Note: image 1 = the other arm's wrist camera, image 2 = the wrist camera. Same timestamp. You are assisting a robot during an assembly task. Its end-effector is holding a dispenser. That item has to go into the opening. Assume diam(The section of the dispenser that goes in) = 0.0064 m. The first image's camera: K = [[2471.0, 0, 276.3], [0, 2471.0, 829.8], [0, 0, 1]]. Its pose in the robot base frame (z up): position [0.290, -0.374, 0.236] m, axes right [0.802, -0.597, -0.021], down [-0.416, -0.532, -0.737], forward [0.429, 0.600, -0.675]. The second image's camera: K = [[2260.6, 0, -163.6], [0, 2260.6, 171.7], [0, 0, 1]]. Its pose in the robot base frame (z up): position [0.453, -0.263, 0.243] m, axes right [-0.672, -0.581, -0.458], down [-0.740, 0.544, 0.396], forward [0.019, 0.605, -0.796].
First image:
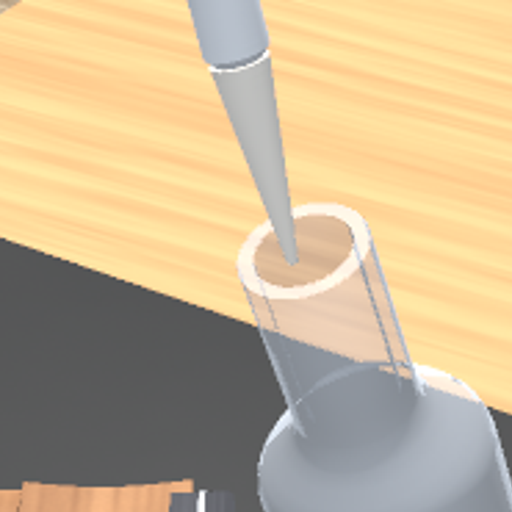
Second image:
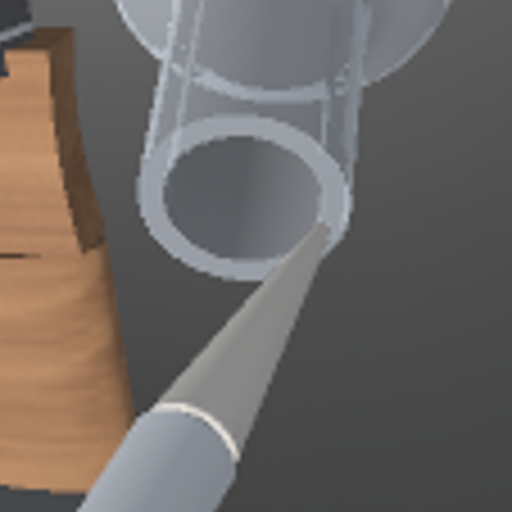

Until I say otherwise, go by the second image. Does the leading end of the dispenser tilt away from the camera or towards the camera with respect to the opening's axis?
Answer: Towards
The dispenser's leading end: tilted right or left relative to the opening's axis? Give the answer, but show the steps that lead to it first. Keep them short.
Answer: Leading end at (323, 228)
20 mm back along its center line: (205, 416)
If it were straight, that would be at (303, 426)
The difference has a component of 98.6 px left
At about 15.95 px/mm, that's 98.6 / 15.95 = 6.2 mm
Its rear end leans asin(6.2 / 20) = 18° that way, so its leading end points right
Answer: Right
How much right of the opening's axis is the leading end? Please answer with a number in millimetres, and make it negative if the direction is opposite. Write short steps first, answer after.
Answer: Leading end at (323, 228), opening at (242, 199)
Gap along the axis ≈ 3.6 mm
Pushed straight in, it lands at (326, 196)
Its miss has a component of 82.6 px right
Scale that way ≈ 14.23 px/mm
Offset = 82.6 / 14.23 = 5.8 mm
Answer: 5.8
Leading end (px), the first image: (293, 262)
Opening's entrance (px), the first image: (303, 250)
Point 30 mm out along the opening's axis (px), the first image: (225, 24)
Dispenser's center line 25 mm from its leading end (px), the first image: (232, 34)
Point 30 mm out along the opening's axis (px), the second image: (199, 498)
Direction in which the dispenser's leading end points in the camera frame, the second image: [0.51, -0.59, 0.62]
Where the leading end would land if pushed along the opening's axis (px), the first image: (301, 287)
